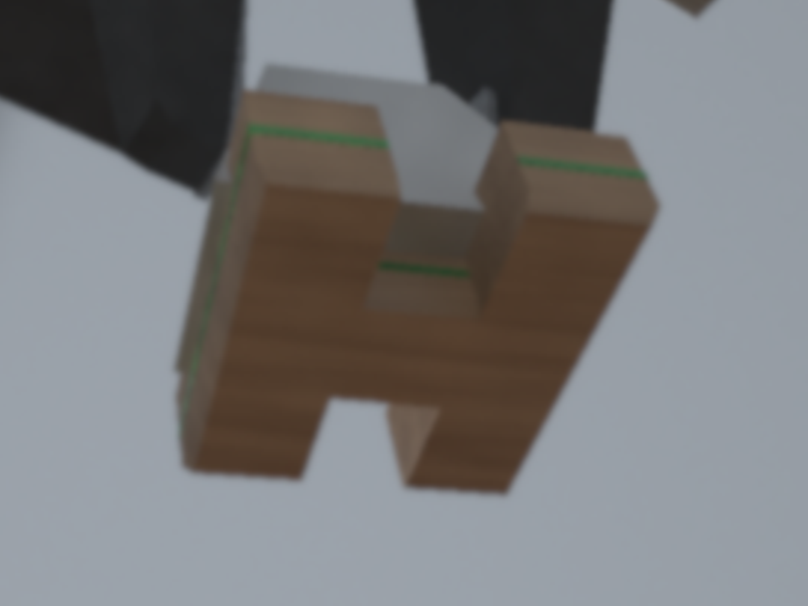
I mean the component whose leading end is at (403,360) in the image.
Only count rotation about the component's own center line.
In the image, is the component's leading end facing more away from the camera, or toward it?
Toward
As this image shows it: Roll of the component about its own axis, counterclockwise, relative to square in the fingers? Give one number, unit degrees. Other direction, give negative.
18
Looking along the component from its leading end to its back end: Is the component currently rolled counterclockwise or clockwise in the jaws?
Counterclockwise
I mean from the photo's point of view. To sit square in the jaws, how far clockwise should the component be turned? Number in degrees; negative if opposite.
18
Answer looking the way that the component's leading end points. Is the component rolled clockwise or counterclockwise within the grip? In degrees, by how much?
18 degrees clockwise
